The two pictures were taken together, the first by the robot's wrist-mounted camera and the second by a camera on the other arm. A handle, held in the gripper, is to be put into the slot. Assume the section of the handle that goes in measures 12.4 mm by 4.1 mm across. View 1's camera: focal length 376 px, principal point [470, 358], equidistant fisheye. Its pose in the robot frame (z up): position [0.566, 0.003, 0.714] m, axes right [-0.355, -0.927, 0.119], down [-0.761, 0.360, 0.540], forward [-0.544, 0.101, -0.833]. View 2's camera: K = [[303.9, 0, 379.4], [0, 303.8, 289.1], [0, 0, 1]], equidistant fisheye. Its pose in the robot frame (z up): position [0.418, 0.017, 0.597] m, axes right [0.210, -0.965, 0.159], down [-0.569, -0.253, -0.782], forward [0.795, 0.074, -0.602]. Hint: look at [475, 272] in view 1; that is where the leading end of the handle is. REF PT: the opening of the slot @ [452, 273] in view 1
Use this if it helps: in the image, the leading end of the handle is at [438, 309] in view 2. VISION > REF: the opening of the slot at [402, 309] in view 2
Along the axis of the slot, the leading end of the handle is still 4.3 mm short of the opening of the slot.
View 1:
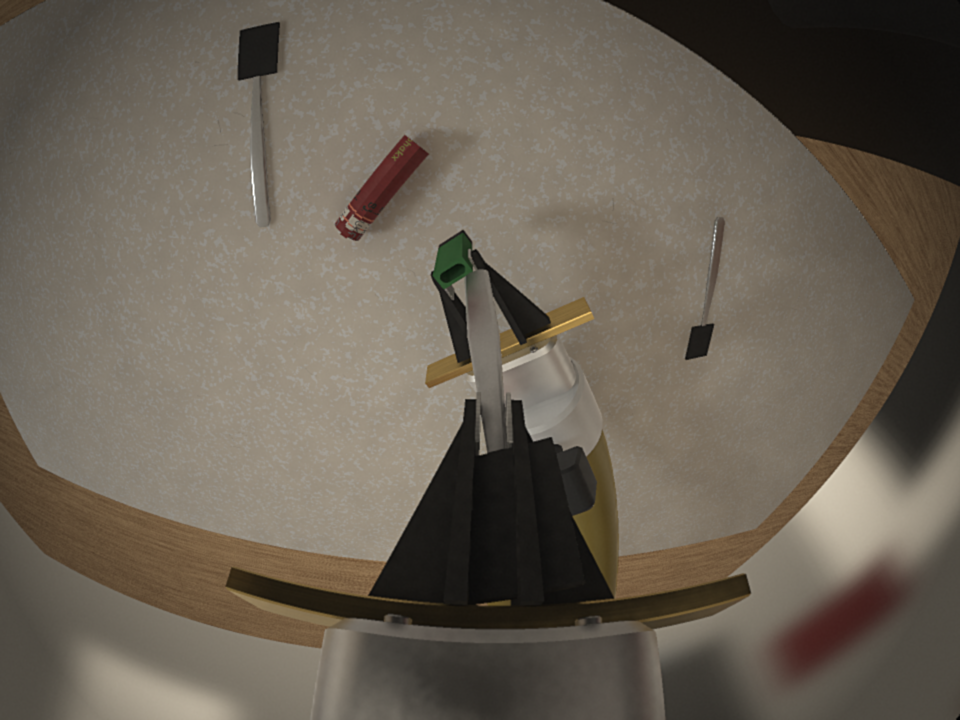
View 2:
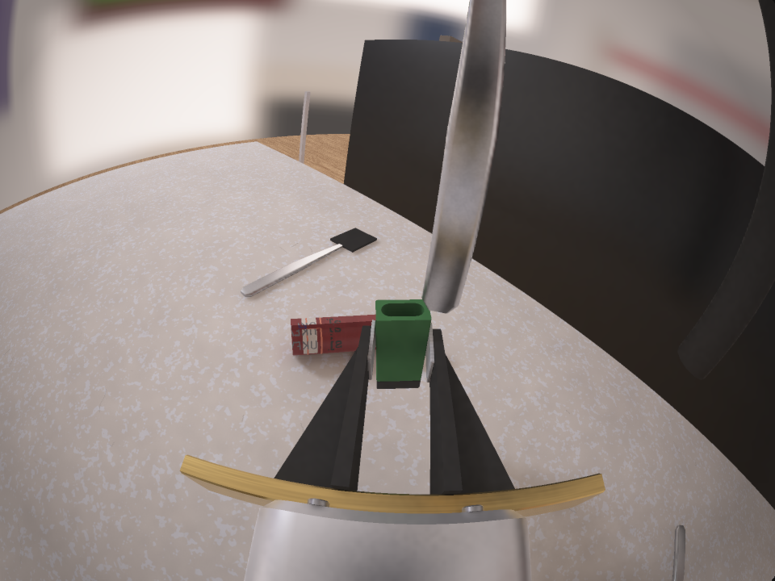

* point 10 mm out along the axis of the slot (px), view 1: [451, 282]
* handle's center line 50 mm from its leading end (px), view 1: [482, 325]
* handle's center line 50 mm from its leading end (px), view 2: [469, 156]
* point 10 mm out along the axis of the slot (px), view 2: [404, 286]
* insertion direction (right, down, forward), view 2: [0.00, 0.78, 0.63]
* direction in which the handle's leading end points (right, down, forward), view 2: [-0.05, 0.78, 0.63]
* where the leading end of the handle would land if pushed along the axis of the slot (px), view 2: [436, 318]
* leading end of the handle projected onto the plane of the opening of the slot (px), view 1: [475, 269]
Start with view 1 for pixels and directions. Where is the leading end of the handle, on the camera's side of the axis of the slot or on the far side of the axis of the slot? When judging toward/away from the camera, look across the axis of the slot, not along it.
camera's side
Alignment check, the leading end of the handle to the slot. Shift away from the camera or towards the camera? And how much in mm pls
away, 3 mm
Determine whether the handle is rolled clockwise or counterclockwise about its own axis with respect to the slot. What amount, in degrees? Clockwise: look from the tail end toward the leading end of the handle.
clockwise, 15°
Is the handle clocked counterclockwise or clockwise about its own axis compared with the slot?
clockwise
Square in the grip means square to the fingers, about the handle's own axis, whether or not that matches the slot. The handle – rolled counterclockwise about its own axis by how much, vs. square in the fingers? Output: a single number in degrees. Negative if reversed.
+18
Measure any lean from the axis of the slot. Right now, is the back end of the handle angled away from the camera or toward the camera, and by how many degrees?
Toward the camera, 2 degrees
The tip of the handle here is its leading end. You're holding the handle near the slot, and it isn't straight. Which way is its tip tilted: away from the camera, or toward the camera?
away
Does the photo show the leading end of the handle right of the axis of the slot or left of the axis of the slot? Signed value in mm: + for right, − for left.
+12
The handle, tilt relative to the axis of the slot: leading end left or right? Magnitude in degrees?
left, 2°
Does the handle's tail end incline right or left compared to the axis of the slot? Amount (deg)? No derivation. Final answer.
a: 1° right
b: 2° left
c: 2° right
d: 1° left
c
